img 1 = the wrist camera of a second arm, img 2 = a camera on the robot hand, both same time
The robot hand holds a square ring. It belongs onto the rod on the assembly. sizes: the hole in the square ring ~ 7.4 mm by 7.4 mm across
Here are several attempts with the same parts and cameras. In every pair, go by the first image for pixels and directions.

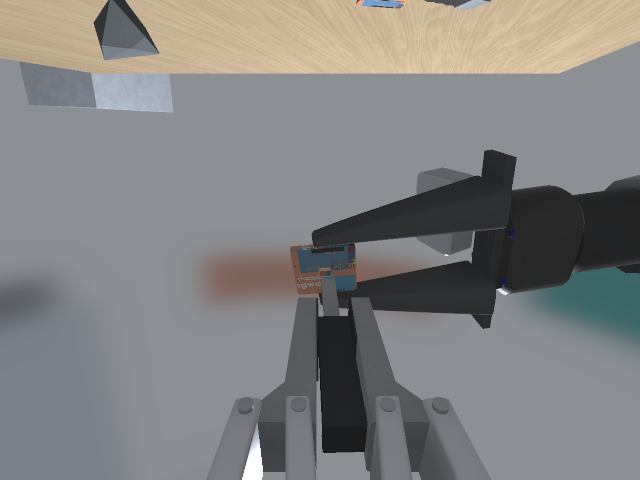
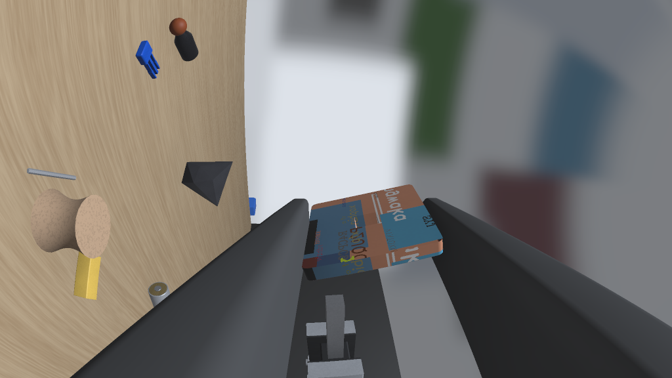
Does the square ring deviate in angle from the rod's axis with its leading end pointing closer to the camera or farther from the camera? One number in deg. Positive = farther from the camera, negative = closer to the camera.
13
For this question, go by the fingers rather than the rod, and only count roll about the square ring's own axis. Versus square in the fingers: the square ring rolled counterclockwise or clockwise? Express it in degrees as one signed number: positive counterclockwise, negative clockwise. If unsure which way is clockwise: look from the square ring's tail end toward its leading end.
0
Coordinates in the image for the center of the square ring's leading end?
[325, 272]

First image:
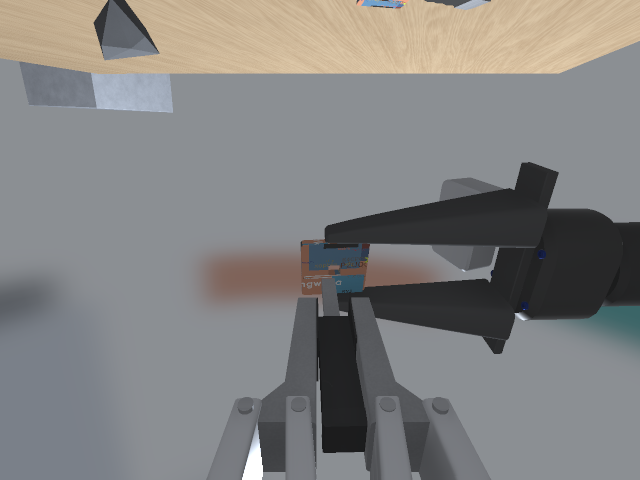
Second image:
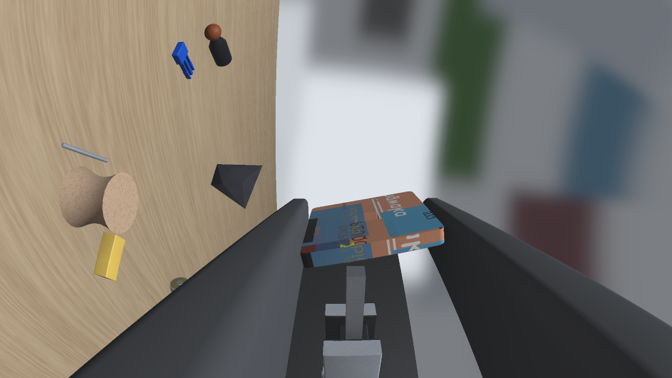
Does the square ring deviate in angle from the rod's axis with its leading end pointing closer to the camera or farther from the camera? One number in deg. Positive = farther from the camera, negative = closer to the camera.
11
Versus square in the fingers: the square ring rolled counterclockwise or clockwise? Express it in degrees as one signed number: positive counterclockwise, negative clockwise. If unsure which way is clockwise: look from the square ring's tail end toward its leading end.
0
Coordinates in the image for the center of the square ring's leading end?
[334, 270]

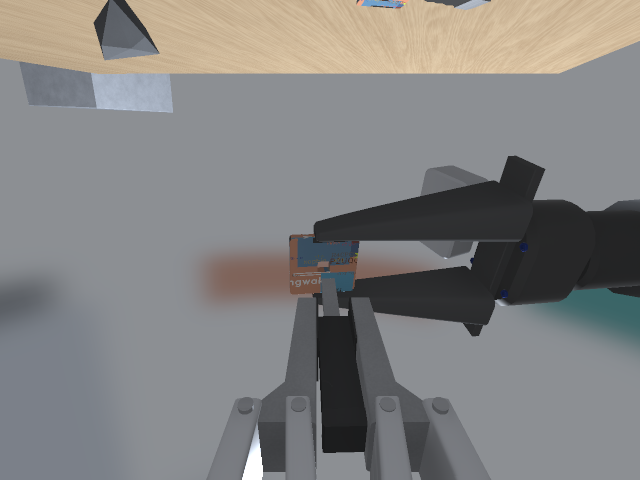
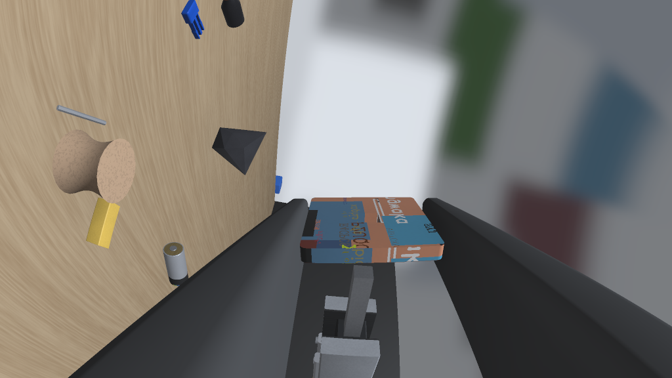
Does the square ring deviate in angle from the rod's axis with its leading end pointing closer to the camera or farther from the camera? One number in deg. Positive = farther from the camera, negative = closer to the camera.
6
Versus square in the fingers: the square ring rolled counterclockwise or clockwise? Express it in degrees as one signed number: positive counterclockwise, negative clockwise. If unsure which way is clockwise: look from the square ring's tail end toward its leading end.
0
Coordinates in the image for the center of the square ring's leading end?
[323, 266]
